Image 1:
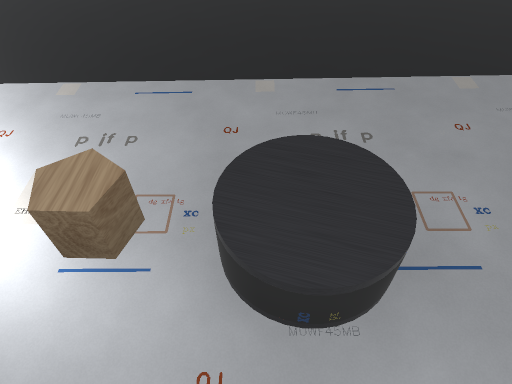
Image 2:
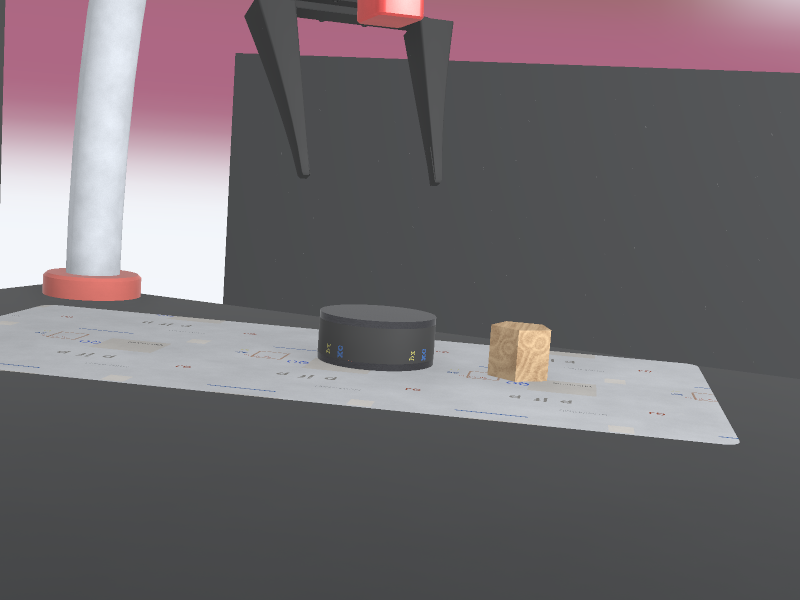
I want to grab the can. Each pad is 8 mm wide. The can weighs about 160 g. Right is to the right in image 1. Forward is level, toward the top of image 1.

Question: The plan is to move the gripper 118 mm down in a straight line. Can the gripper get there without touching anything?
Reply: No.
